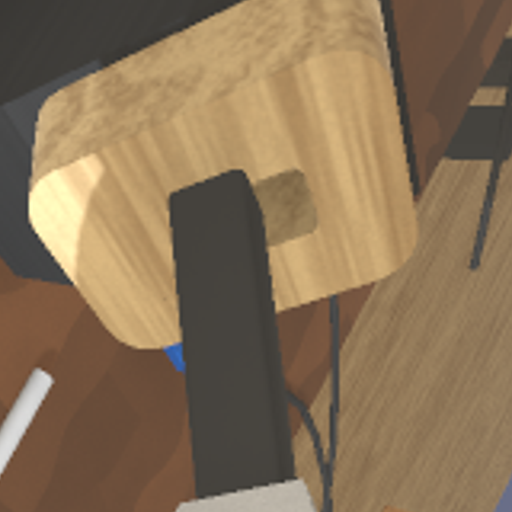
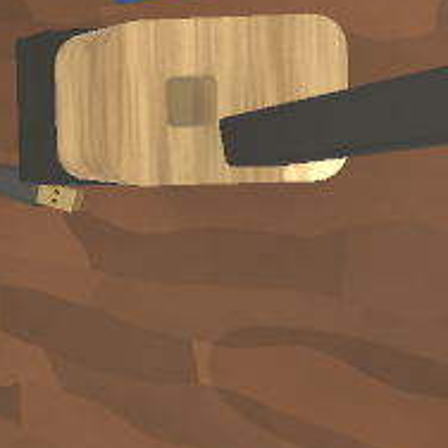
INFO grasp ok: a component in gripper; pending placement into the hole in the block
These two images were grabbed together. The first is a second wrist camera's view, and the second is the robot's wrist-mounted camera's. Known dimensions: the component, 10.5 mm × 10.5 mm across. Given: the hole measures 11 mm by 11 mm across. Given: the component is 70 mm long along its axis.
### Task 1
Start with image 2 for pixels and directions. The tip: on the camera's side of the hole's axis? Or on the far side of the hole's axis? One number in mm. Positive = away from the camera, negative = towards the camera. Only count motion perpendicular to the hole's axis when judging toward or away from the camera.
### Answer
5

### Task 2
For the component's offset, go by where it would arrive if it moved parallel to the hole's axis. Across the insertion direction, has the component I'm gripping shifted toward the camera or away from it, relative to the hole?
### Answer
It has shifted away from the camera.

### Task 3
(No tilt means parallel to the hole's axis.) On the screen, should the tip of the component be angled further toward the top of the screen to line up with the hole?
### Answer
Yes

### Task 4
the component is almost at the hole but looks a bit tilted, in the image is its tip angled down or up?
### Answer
its tip is angled down.

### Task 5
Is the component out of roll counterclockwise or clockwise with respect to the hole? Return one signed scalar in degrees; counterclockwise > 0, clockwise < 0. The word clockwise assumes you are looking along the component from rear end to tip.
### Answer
-1.3
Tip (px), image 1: (216, 208)
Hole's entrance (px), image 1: (273, 214)
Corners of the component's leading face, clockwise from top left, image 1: (164, 195), (243, 165), (266, 221), (193, 246)
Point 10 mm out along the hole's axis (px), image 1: (277, 266)
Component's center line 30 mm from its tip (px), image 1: (240, 419)
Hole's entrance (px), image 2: (193, 101)
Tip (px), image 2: (248, 142)
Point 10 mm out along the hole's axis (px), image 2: (238, 98)
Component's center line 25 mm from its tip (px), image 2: (400, 114)
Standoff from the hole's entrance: 6 mm
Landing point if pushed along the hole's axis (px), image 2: (219, 141)
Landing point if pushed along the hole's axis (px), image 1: (215, 174)

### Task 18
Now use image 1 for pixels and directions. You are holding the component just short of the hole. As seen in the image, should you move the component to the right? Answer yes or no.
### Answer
Yes

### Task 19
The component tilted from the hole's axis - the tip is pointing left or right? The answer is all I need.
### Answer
Left
